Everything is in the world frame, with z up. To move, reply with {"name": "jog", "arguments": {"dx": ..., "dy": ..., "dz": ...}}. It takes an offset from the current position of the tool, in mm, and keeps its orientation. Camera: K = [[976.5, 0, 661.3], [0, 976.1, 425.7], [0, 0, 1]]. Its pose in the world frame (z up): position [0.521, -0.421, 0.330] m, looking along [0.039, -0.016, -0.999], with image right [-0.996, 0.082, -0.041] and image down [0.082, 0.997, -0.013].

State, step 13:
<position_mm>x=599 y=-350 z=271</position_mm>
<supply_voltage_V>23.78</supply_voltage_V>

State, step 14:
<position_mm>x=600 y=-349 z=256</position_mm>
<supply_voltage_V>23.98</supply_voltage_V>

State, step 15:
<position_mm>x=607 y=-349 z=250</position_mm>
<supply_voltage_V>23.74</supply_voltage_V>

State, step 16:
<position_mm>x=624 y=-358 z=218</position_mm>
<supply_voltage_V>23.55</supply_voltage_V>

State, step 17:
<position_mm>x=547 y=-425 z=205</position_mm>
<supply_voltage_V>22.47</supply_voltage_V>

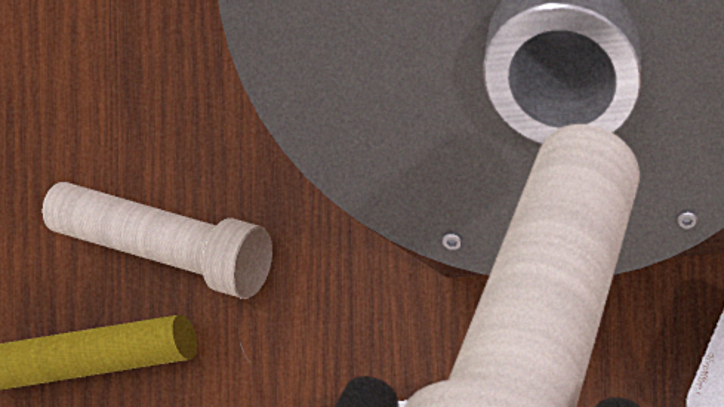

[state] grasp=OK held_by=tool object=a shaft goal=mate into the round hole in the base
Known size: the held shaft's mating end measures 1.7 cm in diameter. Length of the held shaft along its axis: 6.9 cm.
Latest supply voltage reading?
22.47 V
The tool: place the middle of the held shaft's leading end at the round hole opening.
{"name": "jog", "arguments": {"dx": 5, "dy": -20, "dz": -13}}
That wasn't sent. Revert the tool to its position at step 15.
{"name": "jog", "arguments": {"dx": 60, "dy": 76, "dz": 45}}
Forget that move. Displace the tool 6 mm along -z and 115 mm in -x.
{"name": "jog", "arguments": {"dx": -115, "dy": 0, "dz": -6}}
